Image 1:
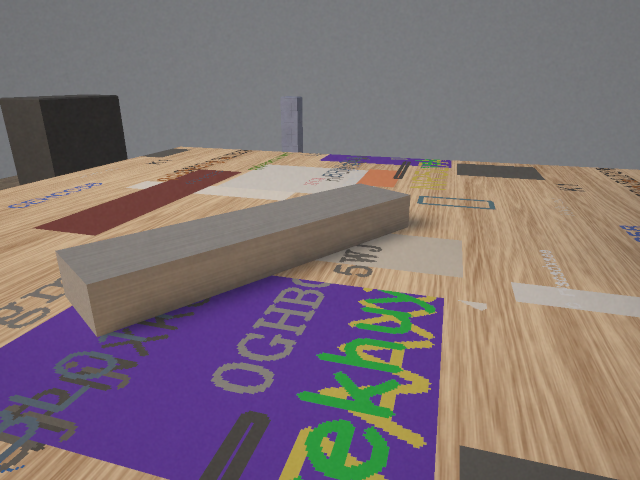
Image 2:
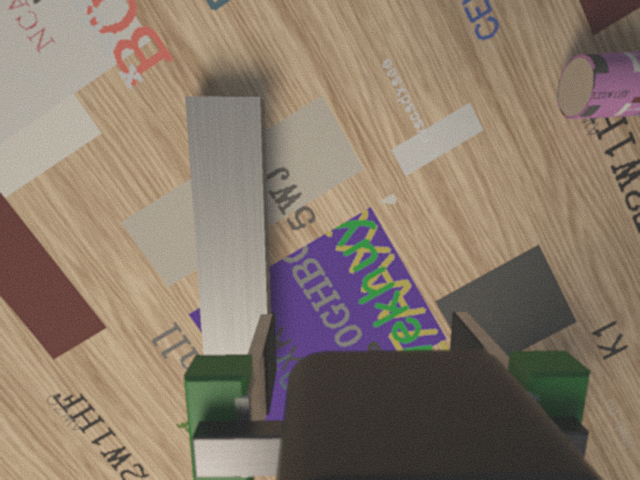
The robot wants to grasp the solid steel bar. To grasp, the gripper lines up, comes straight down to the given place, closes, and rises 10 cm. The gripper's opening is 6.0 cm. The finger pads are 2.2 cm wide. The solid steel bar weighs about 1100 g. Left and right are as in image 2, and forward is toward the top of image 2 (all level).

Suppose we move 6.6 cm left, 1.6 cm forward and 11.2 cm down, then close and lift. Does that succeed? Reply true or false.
true

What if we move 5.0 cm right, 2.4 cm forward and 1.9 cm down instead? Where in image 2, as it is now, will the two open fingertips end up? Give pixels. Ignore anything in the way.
[411, 260] and [569, 258]

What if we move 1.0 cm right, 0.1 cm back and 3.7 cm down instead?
[307, 304] and [445, 303]
